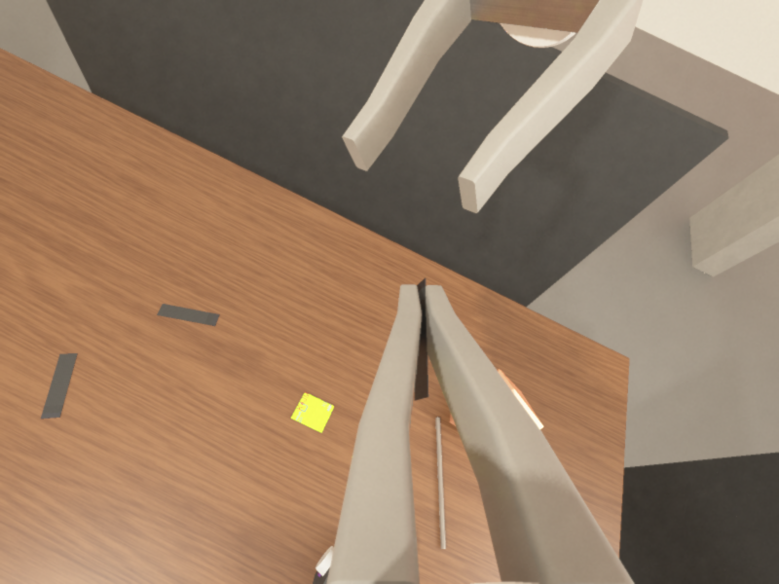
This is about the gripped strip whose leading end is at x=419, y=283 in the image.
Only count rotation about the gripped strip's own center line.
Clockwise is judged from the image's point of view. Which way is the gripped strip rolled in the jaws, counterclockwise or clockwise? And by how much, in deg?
20° clockwise
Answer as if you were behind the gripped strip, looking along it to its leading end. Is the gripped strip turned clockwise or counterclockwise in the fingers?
Clockwise
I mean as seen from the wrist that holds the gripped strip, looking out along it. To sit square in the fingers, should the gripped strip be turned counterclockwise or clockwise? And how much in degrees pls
20° counterclockwise
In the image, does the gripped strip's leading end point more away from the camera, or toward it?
Away
